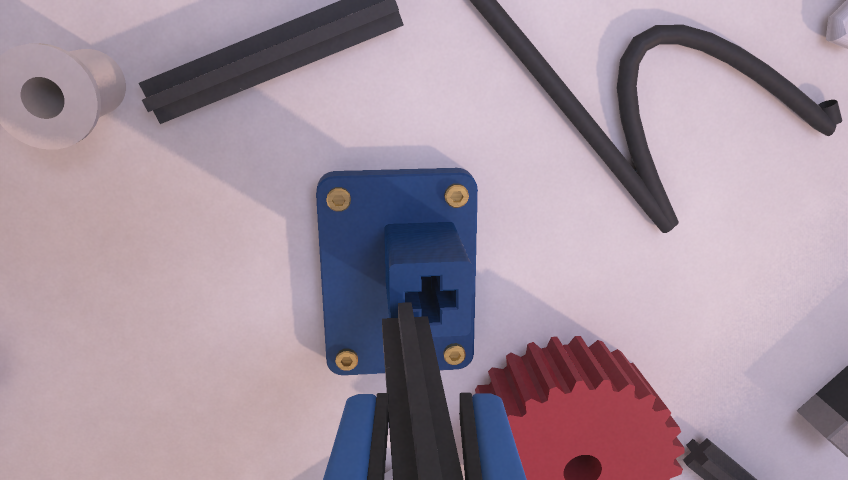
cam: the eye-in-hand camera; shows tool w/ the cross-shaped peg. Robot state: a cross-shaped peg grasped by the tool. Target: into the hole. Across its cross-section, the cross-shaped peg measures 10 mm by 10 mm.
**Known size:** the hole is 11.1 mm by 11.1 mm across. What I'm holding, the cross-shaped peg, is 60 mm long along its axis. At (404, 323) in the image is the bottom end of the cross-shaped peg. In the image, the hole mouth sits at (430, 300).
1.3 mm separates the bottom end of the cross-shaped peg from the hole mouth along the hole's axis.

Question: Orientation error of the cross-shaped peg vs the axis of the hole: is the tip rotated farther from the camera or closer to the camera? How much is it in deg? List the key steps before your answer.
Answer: If it were straight, the cross-shaped peg would be seen about 27° from end-on
It's seen about 27° from end-on
Its tail end leans 27 - 27 = 0°
Answer: 0°
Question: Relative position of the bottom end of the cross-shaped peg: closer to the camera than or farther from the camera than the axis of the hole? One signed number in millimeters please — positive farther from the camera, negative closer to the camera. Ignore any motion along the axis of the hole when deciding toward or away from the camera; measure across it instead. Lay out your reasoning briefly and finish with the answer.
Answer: Tip at (404, 323), hole at (430, 300)
Gap along the axis ≈ 1.3 mm
Pushed straight in, it lands at (404, 320)
Its miss has a component of 14.5 px farther from the camera
Scale that way ≈ 4.14 px/mm
Offset = 14.5 / 4.14 = 3.5 mm
Answer: 3.5
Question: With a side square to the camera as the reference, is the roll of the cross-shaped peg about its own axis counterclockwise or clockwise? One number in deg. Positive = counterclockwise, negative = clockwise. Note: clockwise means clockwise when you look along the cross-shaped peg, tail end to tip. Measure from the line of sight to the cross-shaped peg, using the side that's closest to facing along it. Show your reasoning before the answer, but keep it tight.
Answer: Across its tip, its midline runs from (381, 324) to (427, 322)
Square to the camera, that would run from (382, 326) to (427, 320)
So it's rolled about 7° clockwise
Answer: -7
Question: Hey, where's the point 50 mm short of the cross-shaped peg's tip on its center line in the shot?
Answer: (427, 478)
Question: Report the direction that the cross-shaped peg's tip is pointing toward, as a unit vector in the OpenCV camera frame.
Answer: [-0.09, -0.34, 0.93]
